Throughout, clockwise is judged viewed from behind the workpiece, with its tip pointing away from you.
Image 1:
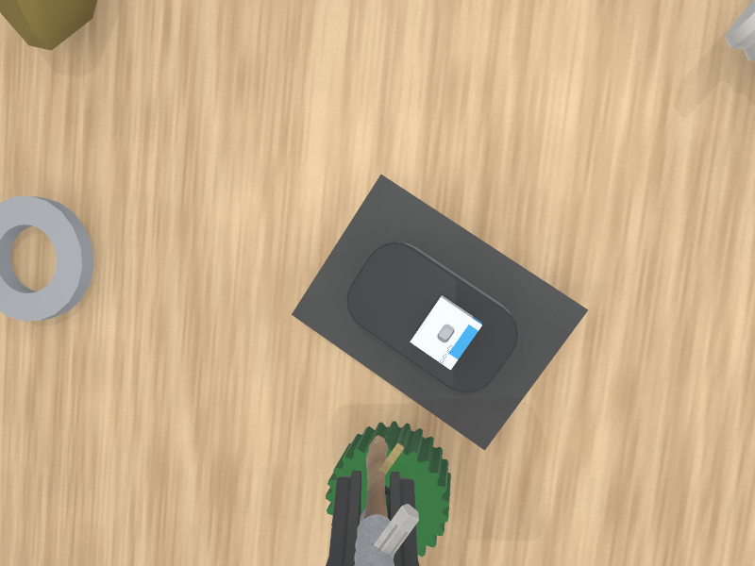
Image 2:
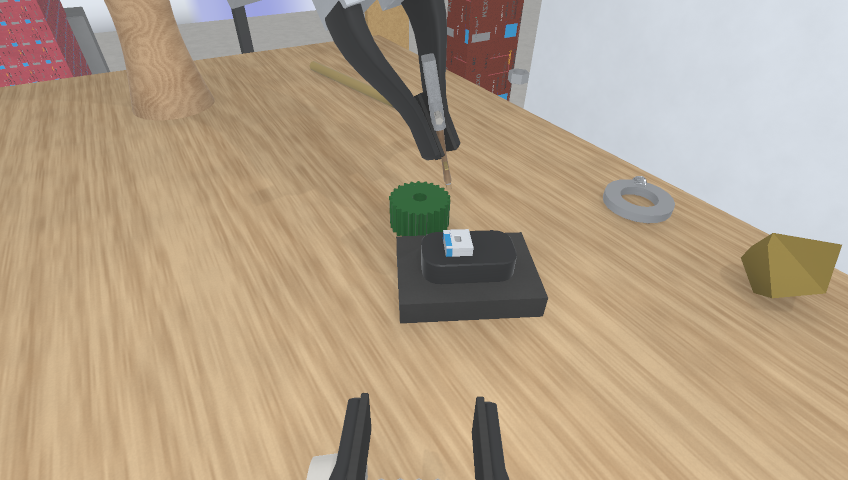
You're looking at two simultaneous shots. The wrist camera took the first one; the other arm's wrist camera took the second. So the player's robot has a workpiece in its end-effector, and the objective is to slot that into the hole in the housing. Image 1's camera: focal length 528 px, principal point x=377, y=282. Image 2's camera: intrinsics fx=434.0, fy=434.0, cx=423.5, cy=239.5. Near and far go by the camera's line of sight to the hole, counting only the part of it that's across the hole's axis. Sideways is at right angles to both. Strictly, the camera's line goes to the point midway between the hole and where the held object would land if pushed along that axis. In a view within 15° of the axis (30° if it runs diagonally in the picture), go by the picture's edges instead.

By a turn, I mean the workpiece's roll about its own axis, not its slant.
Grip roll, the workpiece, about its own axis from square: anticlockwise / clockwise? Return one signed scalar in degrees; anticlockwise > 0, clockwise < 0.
-31

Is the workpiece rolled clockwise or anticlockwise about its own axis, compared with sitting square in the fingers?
Clockwise
